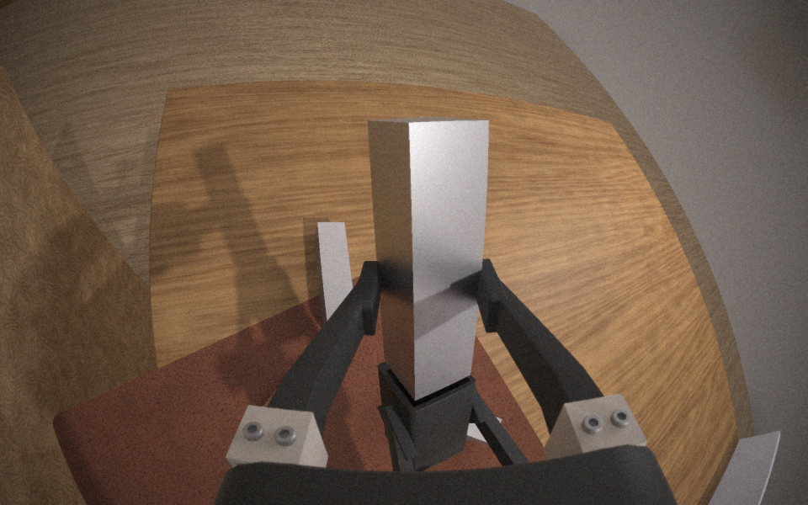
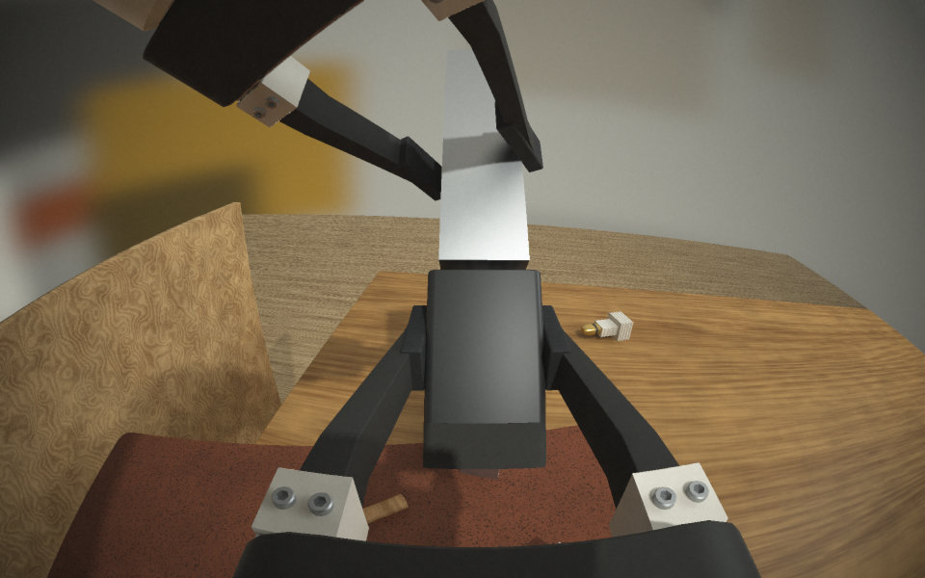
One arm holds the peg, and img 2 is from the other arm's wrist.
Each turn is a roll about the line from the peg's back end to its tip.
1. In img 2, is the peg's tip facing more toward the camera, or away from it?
Toward

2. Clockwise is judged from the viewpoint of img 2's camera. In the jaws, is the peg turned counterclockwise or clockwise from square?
Clockwise
